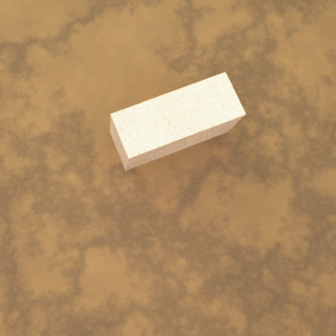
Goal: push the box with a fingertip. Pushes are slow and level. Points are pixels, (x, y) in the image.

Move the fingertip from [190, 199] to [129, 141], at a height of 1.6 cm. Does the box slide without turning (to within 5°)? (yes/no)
no
